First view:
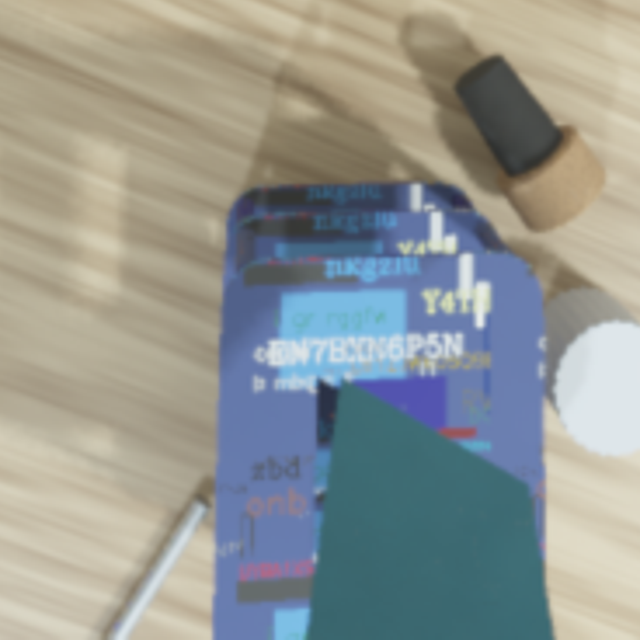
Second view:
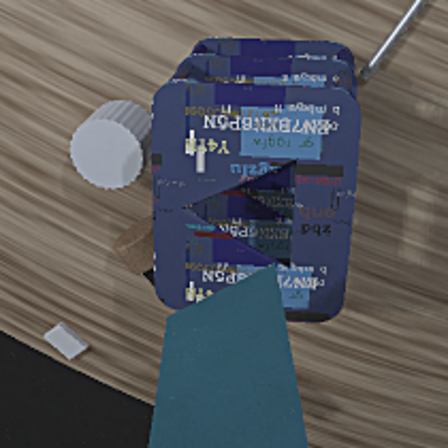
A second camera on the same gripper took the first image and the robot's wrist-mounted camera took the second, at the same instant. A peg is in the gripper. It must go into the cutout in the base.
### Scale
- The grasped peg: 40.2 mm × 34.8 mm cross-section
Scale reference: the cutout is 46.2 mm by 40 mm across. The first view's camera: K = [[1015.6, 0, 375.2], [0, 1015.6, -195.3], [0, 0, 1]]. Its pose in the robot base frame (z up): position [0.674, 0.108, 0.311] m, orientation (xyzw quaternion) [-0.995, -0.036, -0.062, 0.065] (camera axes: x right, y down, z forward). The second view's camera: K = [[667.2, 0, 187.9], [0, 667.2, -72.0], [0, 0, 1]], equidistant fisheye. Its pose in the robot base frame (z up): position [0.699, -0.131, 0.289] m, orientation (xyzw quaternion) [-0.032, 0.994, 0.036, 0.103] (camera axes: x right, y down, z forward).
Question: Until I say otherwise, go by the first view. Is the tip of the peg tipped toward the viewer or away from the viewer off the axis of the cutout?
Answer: toward

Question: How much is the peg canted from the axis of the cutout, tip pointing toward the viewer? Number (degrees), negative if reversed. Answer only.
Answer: +3

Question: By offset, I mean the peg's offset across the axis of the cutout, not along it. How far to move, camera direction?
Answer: 18 mm away from the camera.

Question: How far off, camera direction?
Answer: 18 mm too close to the camera.

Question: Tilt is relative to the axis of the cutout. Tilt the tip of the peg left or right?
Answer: Left

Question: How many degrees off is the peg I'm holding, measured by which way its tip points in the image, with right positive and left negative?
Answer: 11°

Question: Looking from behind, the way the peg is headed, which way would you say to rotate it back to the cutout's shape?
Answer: Clockwise.

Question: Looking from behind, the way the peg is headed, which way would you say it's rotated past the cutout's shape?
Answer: Counterclockwise.
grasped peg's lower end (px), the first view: (405, 484)
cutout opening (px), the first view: (375, 485)
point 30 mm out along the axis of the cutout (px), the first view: (395, 568)
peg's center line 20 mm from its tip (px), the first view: (404, 559)
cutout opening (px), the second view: (256, 215)
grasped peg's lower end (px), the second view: (238, 315)
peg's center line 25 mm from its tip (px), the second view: (240, 357)
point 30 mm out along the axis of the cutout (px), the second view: (245, 257)
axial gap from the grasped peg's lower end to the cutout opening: 38 mm
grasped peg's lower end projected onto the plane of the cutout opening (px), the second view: (252, 258)
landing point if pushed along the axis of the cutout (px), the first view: (379, 395)
